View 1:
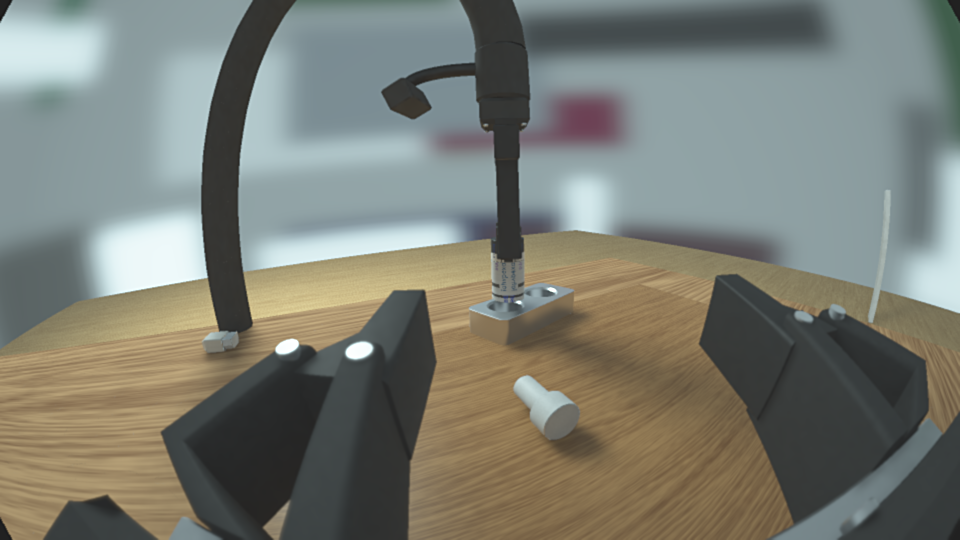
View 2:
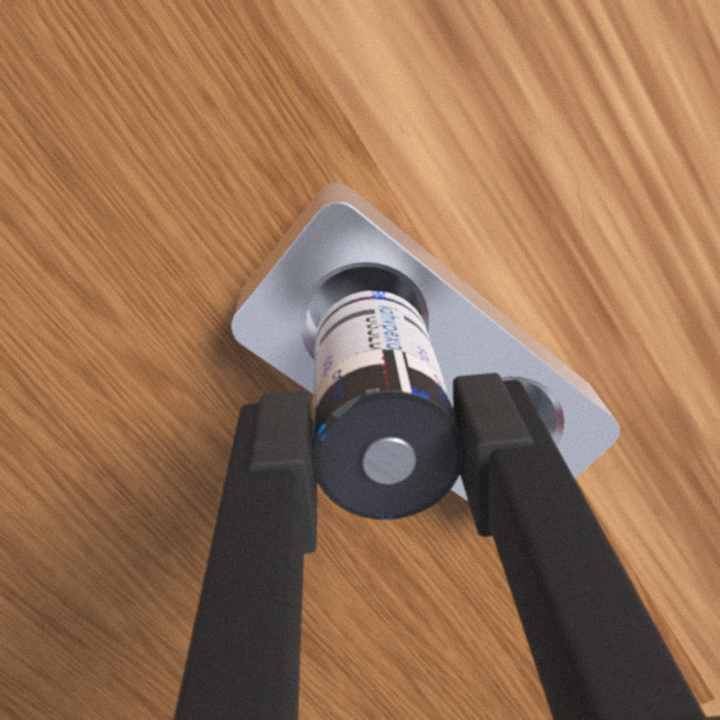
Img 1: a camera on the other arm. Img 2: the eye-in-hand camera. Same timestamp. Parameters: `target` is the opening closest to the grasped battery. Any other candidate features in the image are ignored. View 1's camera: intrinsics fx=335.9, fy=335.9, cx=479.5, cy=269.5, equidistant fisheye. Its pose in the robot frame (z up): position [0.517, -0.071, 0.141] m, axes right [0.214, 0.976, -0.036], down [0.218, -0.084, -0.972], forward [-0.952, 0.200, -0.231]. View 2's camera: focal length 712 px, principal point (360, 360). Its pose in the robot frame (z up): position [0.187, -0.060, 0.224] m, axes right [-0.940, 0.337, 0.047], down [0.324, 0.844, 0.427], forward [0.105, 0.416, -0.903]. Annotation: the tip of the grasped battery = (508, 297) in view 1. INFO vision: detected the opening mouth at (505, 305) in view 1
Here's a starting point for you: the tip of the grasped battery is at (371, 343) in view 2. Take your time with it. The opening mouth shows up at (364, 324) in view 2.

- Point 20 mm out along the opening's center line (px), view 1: (505, 286)
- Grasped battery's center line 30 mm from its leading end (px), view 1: (507, 268)
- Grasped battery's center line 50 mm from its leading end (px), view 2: (384, 432)
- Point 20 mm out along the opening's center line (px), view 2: (368, 352)
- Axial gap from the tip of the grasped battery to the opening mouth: 8.0 mm
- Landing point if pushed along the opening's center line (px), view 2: (369, 333)
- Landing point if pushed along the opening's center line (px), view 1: (508, 304)
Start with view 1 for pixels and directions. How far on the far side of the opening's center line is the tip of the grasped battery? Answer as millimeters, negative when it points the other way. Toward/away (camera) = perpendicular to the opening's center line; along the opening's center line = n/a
1.3
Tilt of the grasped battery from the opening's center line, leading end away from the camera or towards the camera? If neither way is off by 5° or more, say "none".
none
